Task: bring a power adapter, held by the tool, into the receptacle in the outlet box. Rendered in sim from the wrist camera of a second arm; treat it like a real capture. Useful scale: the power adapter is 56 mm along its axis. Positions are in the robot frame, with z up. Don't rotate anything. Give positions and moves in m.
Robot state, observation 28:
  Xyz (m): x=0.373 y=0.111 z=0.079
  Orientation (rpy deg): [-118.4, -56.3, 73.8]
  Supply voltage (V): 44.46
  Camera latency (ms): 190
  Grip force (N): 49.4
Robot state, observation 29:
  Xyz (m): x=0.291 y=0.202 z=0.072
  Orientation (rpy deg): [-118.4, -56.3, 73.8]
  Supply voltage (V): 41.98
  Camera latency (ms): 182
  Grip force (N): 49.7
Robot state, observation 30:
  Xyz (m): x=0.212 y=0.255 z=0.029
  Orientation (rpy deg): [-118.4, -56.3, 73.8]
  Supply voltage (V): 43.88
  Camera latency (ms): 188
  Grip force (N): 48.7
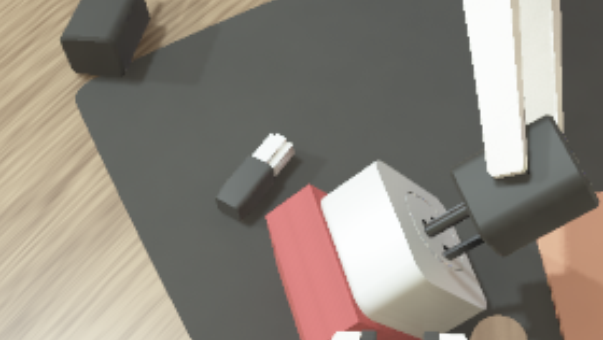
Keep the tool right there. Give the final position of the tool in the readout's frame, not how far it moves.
x=0.212 y=0.255 z=0.029
